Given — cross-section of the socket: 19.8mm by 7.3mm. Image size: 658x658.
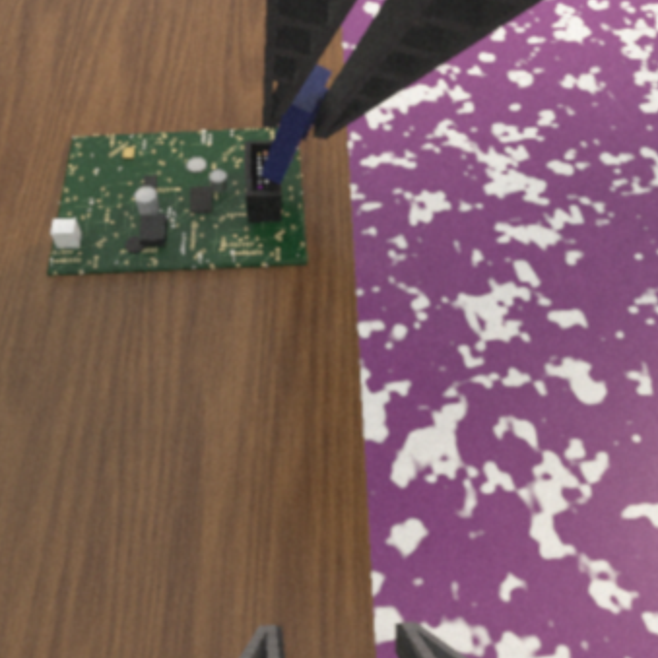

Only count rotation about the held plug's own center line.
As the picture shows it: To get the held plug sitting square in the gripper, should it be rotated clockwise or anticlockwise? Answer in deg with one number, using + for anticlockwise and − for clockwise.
21

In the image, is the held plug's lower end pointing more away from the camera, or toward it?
Away

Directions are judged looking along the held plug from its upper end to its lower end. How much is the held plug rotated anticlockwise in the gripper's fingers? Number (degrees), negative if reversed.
-21

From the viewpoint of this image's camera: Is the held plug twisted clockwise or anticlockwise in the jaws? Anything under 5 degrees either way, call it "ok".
Clockwise
